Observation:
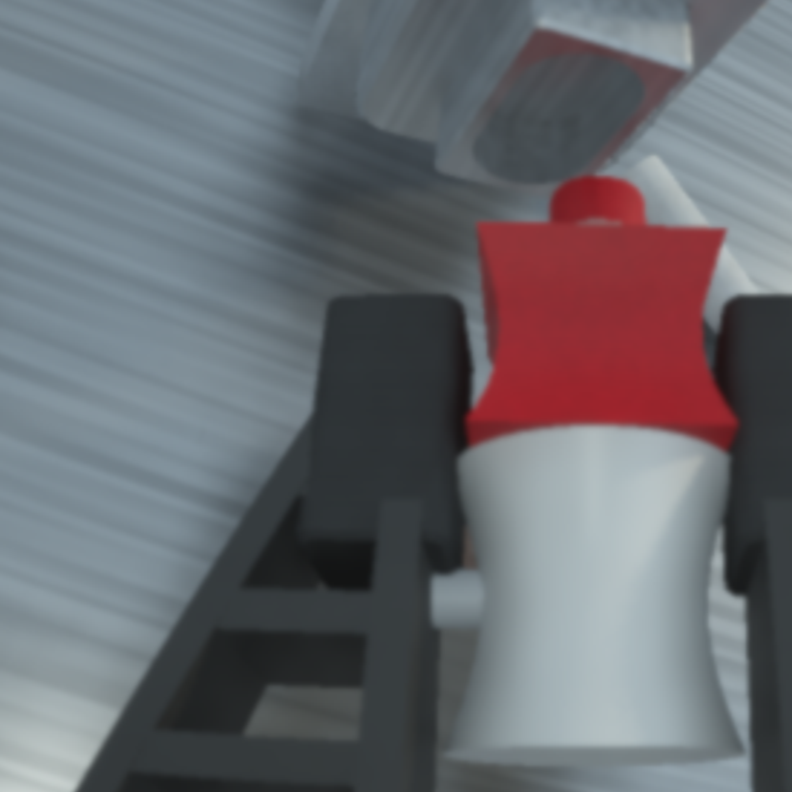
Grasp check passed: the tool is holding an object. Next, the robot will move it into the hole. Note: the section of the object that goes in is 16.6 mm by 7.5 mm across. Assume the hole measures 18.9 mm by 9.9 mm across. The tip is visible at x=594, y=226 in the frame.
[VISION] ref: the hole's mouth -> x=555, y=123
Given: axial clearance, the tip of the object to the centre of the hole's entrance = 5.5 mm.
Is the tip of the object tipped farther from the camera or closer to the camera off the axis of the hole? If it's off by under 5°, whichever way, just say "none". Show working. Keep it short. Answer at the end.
Tip at x=594, y=226
30 mm back along its center line: x=594, y=591
If it were straight, that would be at x=594, y=591
The difference has a component of 0.0 px farther from the camera
At about 2.91 px/mm, that's 0.0 / 2.91 = 0.0 mm
Its tail end leans asin(0.0 / 30) = 0° that way
So: none

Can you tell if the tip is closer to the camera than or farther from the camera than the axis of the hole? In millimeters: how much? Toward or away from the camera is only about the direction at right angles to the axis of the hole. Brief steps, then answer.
Tip at x=594, y=226, hole at x=555, y=123
Gap along the axis ≈ 5.5 mm
Pushed straight in, it lands at x=594, y=170
Its miss has a component of 46.2 px farther from the camera
Scale that way ≈ 6.83 px/mm
Offset = 46.2 / 6.83 = 6.8 mm
So: farther, 6.8 mm

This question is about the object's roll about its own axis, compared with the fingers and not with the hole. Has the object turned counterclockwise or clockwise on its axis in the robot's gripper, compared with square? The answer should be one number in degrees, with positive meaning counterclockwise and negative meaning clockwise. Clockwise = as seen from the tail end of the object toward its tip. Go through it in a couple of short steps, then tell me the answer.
Across its tip, its midline runs from x=550, y=225 to x=638, y=228
Square in the fingers, that would run from x=550, y=226 to x=638, y=226
So it's rolled about 3° clockwise
So: -3

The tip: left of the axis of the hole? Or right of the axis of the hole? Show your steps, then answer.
Tip at x=594, y=226, hole at x=555, y=123
Gap along the axis ≈ 5.5 mm
Pushed straight in, it lands at x=594, y=170
Its miss has a component of 39.4 px right
Scale that way ≈ 12.33 px/mm
Offset = 39.4 / 12.33 = 3.2 mm
So: right

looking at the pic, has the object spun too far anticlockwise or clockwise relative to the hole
anticlockwise

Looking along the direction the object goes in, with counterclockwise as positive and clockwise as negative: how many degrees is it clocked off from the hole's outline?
23°

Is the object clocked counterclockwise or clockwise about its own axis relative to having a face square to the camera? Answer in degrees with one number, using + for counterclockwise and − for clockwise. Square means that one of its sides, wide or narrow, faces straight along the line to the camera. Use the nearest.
-3

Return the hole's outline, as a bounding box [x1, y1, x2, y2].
[473, 53, 644, 183]

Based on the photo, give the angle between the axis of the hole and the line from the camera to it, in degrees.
55°

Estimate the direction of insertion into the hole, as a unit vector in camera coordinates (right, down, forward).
[0.00, -0.94, 0.35]

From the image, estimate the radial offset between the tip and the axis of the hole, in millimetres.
7.5 mm
